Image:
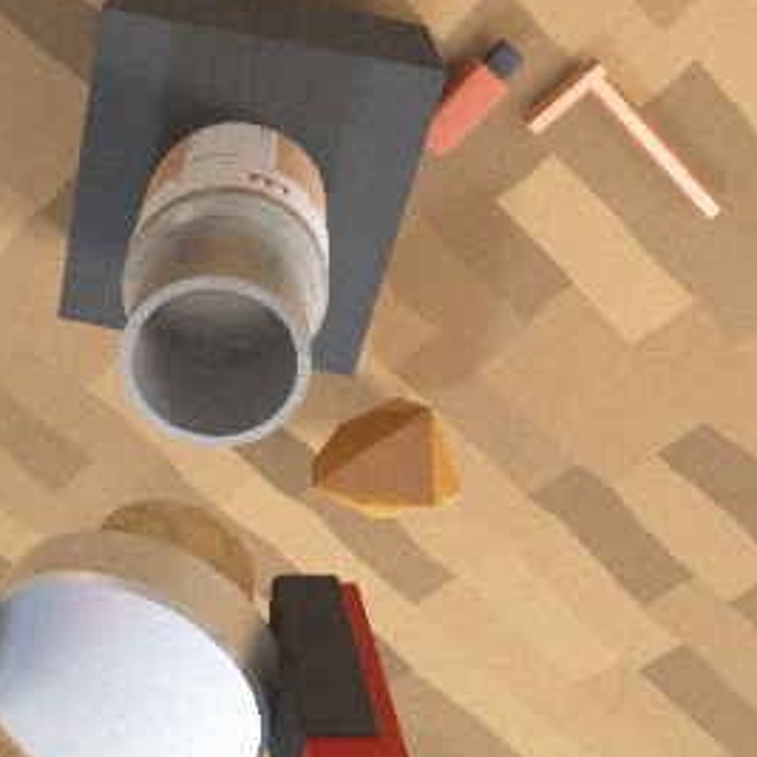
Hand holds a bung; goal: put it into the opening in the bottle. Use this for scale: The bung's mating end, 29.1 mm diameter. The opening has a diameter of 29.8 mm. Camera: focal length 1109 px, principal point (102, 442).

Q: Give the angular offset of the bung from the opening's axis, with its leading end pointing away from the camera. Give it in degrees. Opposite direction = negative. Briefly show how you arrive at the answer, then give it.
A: If it were straight, the bung would be seen about 39° from end-on
It's seen about 43° from end-on
Its rear end leans 43 - 39 = 4° farther from the camera, so its leading end points closer to the camera
Final answer: -4
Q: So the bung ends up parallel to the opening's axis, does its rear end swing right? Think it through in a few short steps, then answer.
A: Leading end at (172, 568)
20 mm back along its center line: (130, 660)
If it were straight, that would be at (158, 661)
The difference has a component of 27.6 px left
At about 7.5 px/mm, that's 27.6 / 7.5 = 3.7 mm
Its rear end leans asin(3.7 / 20) = 11° that way, so its leading end points right
Final answer: yes
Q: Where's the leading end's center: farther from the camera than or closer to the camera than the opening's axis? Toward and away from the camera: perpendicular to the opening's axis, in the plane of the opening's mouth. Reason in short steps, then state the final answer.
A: Leading end at (172, 568), opening at (213, 365)
Gap along the axis ≈ 46.3 mm
Pushed straight in, it lands at (196, 411)
Its miss has a component of 47.8 px farther from the camera
Scale that way ≈ 4.83 px/mm
Offset = 47.8 / 4.83 = 9.9 mm
Final answer: farther
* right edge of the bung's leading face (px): (253, 591)
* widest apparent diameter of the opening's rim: 167 px
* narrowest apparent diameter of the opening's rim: 147 px
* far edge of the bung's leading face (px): (164, 627)
